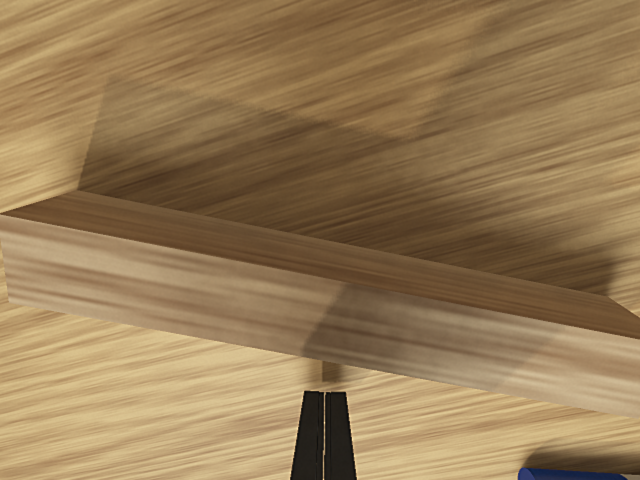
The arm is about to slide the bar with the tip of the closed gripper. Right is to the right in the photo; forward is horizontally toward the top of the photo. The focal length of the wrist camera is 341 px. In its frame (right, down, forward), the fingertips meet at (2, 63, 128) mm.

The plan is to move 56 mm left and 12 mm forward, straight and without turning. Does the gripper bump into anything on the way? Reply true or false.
false
